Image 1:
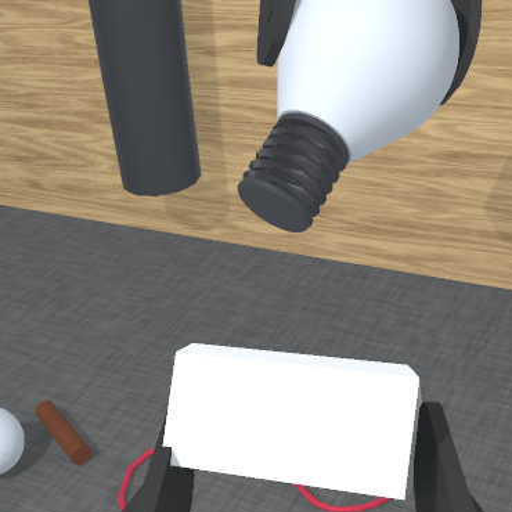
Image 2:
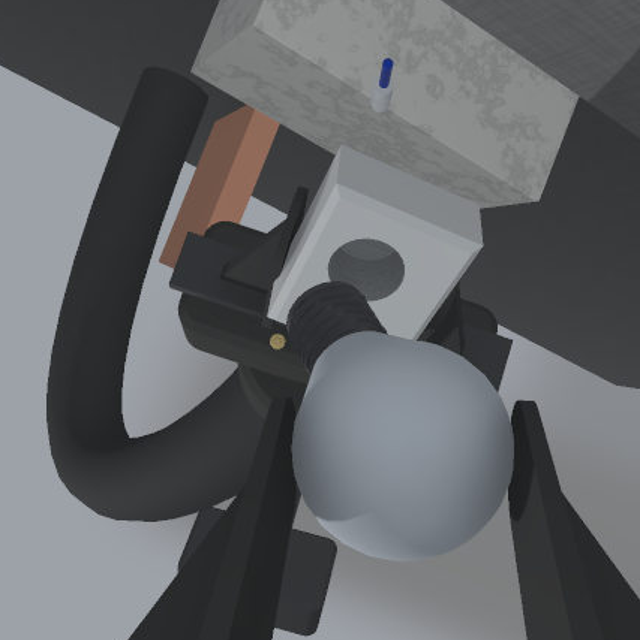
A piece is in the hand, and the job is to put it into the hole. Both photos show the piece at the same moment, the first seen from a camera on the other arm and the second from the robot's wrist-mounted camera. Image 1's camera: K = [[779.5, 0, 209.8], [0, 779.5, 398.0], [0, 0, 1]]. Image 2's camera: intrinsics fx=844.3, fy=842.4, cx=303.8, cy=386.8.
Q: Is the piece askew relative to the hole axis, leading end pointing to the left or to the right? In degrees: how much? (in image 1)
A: 23° left
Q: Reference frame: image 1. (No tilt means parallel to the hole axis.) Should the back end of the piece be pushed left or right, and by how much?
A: Left, 23°
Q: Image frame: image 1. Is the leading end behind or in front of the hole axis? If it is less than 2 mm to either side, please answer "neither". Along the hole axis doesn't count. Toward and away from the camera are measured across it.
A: Behind
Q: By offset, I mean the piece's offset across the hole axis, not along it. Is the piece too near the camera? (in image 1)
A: No
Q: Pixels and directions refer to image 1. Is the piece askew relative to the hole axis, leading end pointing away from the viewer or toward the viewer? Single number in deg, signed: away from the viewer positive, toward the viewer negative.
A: -7
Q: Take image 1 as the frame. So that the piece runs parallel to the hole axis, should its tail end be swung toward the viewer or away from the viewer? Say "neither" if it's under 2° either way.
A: Toward
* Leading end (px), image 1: (271, 209)
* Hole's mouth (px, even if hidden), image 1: (301, 370)
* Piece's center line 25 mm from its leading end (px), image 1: (334, 107)
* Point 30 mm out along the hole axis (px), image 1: (323, 208)
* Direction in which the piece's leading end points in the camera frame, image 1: [-0.51, 0.85, -0.13]
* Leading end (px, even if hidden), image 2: (325, 314)
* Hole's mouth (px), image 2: (366, 271)
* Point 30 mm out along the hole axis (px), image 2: (360, 356)
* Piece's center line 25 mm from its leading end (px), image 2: (371, 396)
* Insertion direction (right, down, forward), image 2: [0.09, -0.69, 0.72]
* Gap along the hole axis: 32.2 mm
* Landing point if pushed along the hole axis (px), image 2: (336, 224)
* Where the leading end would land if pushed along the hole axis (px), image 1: (250, 369)
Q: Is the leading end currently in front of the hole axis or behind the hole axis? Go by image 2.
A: In front
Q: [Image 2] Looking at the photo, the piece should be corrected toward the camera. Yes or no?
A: No
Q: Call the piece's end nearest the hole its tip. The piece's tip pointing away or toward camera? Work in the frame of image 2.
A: away
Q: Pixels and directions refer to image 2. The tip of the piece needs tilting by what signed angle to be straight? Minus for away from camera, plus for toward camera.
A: +3°
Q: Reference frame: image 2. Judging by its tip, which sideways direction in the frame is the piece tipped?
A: Left
